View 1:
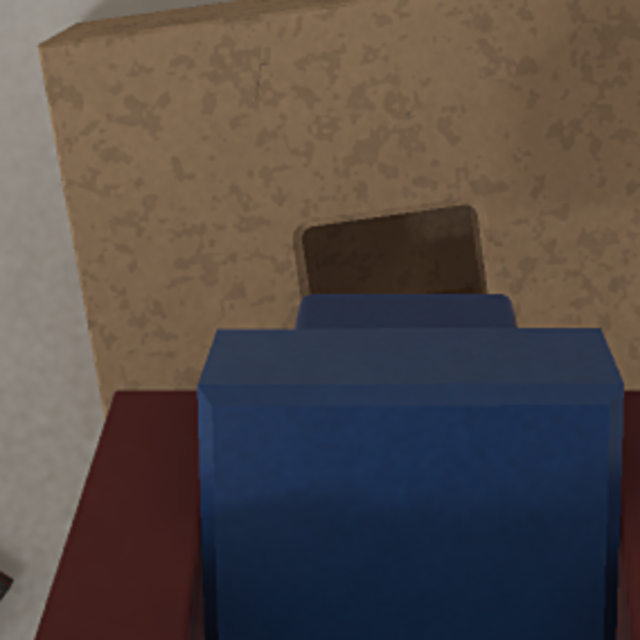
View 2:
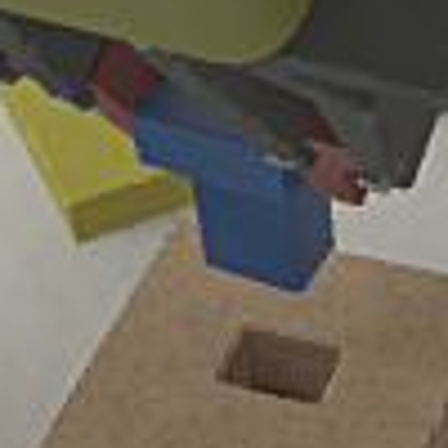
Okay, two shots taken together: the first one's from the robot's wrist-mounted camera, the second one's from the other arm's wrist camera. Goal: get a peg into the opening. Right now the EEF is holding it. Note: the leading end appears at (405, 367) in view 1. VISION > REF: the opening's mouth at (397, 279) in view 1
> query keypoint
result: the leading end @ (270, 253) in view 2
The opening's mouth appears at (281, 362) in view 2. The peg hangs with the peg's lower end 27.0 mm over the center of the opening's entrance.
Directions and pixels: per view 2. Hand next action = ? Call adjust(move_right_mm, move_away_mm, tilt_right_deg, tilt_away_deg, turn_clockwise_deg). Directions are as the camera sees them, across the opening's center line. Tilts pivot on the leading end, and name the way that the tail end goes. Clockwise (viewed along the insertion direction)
adjust(0.0, 0.0, 2, 0, -8)

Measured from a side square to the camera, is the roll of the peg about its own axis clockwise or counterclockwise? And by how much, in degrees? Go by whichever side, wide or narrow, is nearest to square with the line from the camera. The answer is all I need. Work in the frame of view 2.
Clockwise, 35°
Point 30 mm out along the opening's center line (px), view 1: (406, 379)
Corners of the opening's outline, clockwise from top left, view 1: (299, 230), (476, 205), (492, 328), (318, 353)
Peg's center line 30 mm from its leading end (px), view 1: (409, 529)
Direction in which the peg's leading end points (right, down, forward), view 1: [-0.01, -0.18, 0.98]
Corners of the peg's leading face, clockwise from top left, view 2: (242, 213), (338, 241), (300, 295), (202, 264)
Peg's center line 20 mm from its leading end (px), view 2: (257, 164)
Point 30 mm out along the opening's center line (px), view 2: (268, 240)
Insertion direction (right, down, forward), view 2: [0.04, 0.79, 0.61]
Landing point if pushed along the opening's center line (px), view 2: (281, 362)
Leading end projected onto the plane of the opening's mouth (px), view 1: (397, 279)

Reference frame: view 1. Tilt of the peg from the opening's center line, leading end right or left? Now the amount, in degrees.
Right, 1°
